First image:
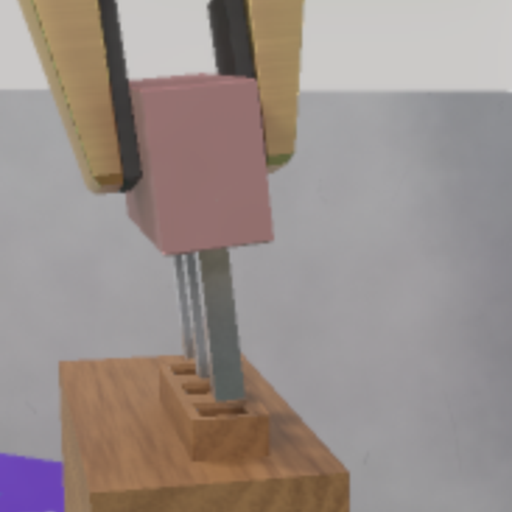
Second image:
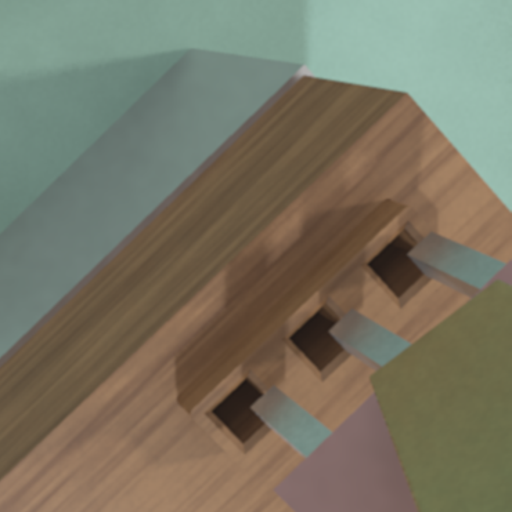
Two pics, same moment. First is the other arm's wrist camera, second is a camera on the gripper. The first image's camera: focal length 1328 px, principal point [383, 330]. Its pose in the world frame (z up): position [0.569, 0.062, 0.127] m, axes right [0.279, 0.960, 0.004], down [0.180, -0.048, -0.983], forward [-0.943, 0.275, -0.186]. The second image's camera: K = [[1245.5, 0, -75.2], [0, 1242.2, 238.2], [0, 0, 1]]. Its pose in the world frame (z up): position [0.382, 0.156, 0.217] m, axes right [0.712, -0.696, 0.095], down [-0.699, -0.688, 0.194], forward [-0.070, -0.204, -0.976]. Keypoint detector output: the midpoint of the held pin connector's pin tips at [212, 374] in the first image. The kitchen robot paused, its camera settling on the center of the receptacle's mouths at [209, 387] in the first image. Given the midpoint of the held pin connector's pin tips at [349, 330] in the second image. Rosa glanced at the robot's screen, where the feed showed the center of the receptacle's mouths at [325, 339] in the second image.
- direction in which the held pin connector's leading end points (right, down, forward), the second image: [-0.18, -0.25, 0.95]
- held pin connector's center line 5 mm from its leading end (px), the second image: [373, 345]
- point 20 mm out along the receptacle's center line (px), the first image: [206, 238]
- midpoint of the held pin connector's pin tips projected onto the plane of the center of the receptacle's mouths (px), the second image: [341, 324]
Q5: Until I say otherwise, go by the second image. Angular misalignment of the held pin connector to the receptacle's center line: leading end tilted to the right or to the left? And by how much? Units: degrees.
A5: left, 5°
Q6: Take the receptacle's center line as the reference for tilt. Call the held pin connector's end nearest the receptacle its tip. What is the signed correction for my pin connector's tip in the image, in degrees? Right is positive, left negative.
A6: 5°
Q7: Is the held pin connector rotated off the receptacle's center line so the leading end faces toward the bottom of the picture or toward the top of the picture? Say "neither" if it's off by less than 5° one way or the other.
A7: neither
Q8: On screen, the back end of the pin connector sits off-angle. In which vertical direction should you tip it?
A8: Up
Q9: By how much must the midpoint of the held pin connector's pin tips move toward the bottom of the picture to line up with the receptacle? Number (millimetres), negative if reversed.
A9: 1.6
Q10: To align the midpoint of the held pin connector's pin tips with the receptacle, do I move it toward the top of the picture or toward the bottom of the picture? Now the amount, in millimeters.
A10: down, 1.6 mm
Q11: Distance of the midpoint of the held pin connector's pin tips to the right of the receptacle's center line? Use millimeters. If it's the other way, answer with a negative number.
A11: 1.7
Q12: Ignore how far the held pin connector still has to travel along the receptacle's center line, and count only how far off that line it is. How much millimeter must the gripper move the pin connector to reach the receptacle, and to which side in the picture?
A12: 1.7 mm to the left
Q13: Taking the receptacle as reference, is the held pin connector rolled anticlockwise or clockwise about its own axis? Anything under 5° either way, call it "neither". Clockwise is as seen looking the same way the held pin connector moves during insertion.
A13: neither
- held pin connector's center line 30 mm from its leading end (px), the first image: [184, 146]
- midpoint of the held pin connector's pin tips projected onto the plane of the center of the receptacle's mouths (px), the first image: [212, 391]
